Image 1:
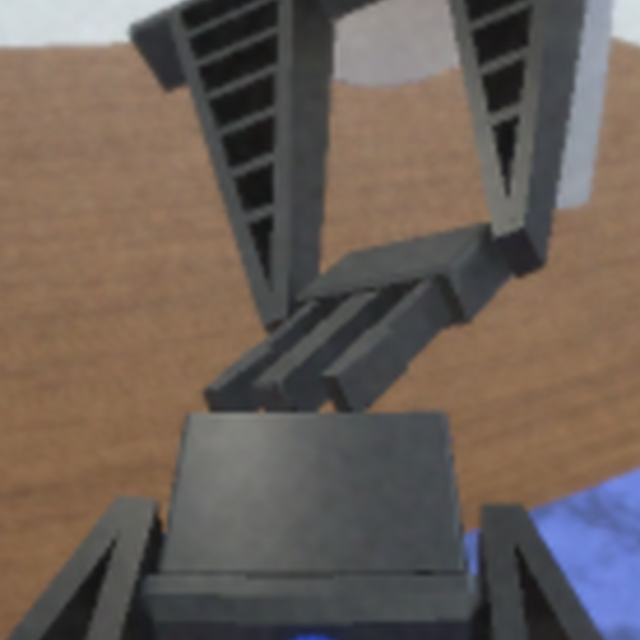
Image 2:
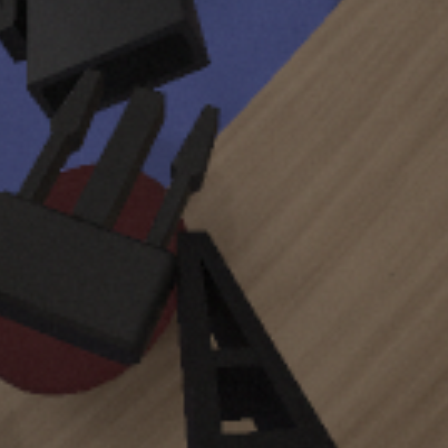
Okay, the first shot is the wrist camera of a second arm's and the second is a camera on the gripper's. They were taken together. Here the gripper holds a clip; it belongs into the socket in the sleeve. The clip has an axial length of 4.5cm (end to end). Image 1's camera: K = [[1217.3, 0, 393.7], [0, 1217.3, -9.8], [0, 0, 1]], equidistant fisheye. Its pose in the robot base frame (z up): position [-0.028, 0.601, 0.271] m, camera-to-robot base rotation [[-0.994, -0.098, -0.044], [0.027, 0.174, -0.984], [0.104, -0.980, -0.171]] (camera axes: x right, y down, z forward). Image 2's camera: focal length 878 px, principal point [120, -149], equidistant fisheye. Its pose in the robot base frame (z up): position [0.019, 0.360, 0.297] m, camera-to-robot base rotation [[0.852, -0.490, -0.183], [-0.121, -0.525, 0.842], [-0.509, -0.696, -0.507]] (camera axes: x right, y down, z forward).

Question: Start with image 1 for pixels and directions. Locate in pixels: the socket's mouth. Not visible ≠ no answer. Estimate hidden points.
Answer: [317, 452]
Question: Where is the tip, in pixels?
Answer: [274, 406]
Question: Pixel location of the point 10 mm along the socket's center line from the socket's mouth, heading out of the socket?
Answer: [318, 405]
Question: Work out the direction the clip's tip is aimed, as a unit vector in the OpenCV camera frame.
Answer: [-0.48, 0.25, -0.84]
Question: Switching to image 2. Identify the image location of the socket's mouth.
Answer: [118, 76]
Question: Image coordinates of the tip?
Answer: [152, 99]
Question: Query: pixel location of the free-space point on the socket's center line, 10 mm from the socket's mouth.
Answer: [123, 113]
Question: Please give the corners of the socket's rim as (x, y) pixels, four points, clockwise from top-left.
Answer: [38, 89], [180, 29], [198, 61], [59, 118]
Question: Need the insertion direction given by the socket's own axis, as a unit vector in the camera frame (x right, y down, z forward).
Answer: [-0.08, -0.43, 0.90]
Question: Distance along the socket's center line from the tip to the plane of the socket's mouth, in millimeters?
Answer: 9.8 mm
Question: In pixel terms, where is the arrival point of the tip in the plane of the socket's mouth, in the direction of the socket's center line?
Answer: [146, 63]
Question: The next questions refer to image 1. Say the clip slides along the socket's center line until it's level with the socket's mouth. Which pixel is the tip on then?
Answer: [271, 451]
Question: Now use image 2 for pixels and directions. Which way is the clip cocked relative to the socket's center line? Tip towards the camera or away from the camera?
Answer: towards
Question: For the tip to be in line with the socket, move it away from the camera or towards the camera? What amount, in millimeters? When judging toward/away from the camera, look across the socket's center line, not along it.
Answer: 1.9 mm away
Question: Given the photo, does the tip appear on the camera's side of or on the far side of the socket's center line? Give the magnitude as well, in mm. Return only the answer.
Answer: 1.9 mm to the camera's side
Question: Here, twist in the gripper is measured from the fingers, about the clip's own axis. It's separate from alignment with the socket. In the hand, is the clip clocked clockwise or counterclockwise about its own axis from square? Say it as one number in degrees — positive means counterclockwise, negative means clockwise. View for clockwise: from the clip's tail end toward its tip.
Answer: 2
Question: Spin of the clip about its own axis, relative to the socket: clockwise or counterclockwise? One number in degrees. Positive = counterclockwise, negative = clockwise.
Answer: -26
